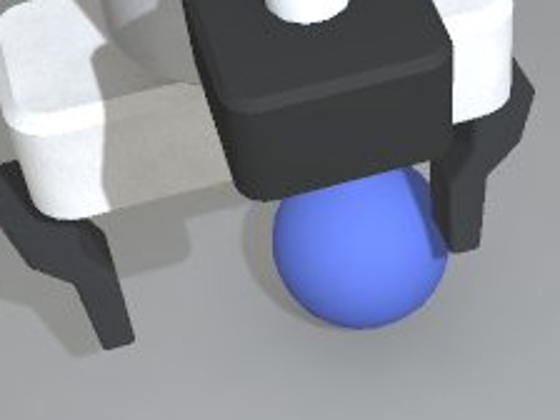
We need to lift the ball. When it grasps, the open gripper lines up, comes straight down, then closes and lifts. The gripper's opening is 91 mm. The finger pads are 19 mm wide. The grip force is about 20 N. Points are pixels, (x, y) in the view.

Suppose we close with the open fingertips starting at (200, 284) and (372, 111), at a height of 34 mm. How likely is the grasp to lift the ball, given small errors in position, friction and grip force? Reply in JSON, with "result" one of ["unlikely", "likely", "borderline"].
{"result": "borderline"}
